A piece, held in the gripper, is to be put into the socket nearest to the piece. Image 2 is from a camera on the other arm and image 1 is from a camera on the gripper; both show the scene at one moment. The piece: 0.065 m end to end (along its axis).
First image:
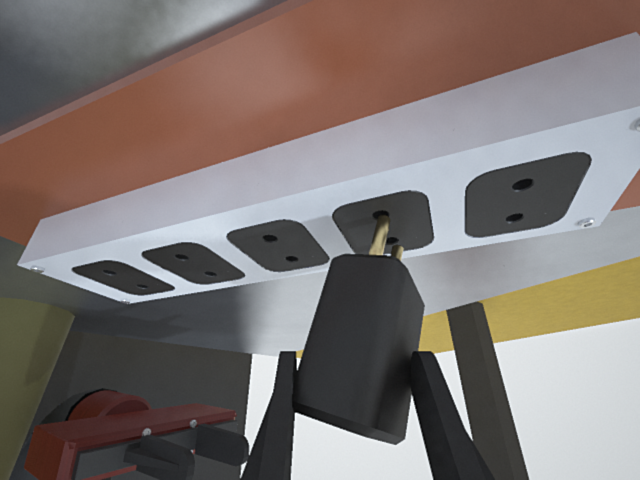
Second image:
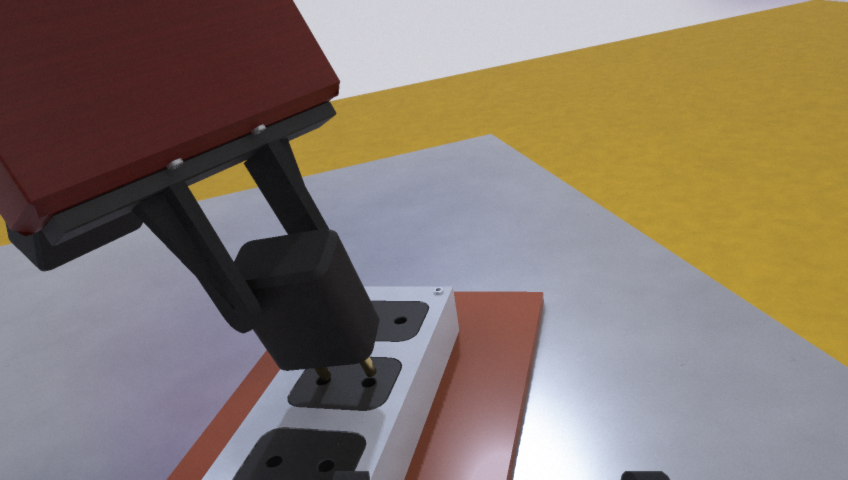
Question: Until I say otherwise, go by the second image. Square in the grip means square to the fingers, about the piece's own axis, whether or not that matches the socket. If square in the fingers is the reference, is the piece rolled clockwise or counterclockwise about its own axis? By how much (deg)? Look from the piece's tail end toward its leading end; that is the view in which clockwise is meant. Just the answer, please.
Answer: Counterclockwise, 26.3 deg
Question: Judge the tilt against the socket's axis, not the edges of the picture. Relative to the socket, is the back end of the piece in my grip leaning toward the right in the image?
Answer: No
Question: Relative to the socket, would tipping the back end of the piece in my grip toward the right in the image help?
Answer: Yes
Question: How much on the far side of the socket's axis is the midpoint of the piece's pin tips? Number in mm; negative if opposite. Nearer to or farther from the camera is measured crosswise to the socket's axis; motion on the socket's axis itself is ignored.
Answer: 1.0
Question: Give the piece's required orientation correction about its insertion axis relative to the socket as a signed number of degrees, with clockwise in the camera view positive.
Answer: 4.7°
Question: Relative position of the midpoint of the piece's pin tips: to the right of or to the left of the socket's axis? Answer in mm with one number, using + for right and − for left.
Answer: 1.8
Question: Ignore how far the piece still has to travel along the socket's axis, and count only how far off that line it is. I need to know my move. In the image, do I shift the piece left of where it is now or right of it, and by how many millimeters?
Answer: Left of it, 1.8 mm
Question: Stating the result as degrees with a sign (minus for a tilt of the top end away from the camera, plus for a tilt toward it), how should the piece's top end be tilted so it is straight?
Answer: -12.1°
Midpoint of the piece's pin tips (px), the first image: [391, 233]
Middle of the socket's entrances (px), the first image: [385, 229]
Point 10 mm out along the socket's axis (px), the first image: [388, 253]
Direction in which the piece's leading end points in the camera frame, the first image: [0.29, -0.85, 0.45]
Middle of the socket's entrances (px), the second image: [345, 381]
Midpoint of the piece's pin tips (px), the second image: [348, 375]
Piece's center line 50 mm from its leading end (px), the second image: [296, 286]
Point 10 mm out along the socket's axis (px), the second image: [340, 360]
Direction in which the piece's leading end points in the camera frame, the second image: [0.29, 0.73, 0.62]
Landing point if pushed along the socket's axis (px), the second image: [349, 378]
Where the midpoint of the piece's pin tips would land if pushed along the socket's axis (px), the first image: [391, 229]
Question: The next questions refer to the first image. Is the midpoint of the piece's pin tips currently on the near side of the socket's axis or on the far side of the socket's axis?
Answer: Far side
